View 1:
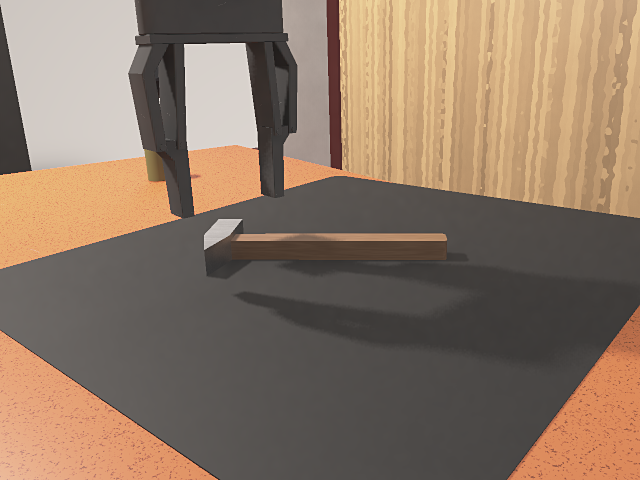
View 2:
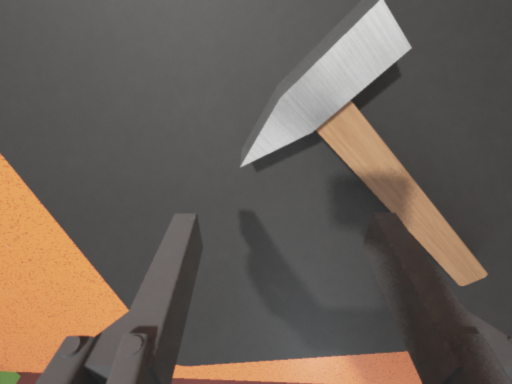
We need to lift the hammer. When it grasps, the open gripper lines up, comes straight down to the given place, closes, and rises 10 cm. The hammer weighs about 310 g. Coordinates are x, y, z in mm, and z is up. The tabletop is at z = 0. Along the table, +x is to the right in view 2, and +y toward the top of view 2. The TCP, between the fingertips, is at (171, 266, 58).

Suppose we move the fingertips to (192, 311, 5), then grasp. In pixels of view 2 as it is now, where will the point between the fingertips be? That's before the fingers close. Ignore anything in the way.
(323, 92)

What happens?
It's held firmly, and lifts cleanly.

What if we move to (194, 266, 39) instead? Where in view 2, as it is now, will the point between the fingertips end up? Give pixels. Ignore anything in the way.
(327, 204)

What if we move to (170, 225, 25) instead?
(274, 241)
